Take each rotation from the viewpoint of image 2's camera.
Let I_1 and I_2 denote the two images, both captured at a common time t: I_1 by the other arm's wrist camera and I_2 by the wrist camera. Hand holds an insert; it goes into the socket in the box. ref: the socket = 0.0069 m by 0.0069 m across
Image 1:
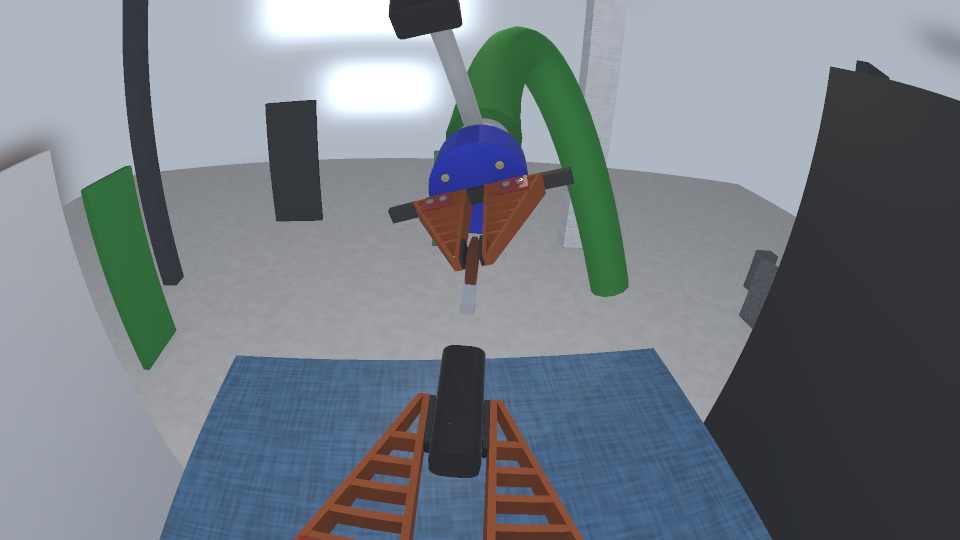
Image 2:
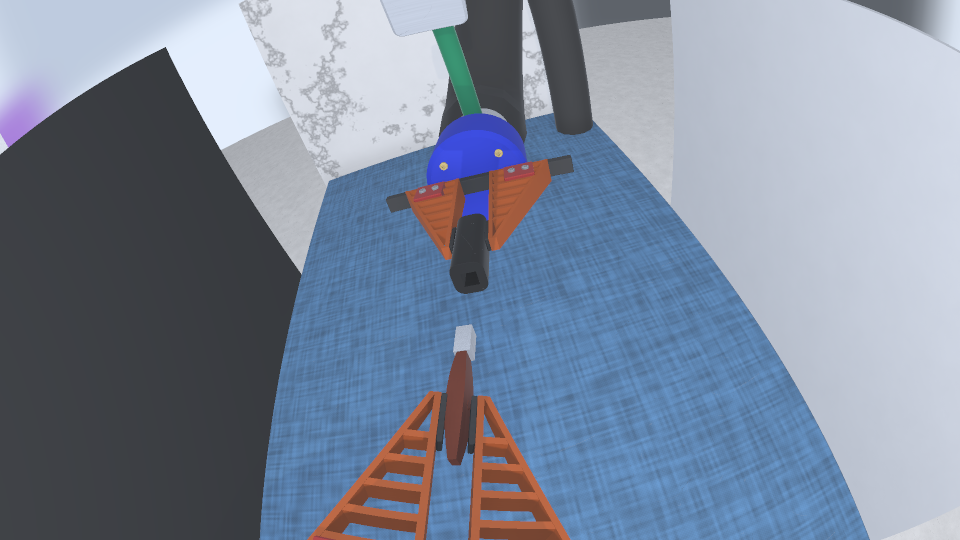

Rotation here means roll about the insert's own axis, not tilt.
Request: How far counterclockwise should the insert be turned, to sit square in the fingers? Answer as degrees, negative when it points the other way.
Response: -20
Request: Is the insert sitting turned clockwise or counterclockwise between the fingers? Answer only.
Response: Counterclockwise
